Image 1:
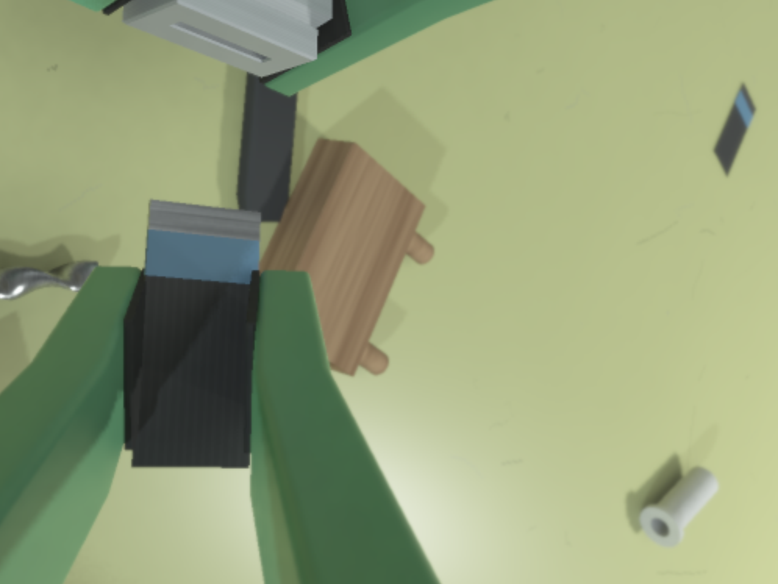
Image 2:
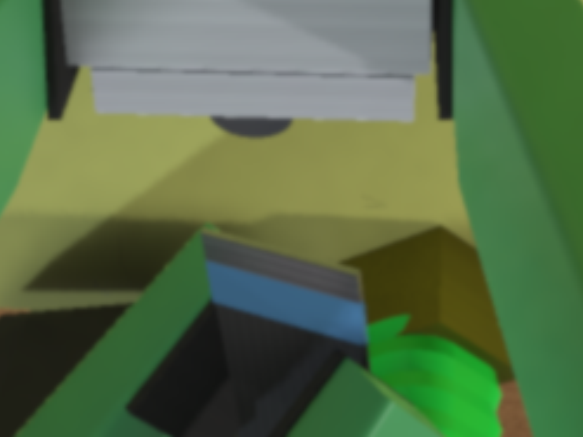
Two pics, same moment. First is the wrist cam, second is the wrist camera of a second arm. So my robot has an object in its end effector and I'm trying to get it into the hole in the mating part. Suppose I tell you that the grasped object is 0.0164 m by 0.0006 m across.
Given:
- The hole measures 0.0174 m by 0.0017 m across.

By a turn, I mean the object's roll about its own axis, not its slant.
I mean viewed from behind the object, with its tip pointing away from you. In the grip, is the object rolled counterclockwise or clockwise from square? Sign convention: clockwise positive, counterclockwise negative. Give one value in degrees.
+28
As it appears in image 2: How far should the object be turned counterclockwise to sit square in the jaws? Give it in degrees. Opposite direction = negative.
-28
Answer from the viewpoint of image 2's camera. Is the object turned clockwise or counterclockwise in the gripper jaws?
counterclockwise
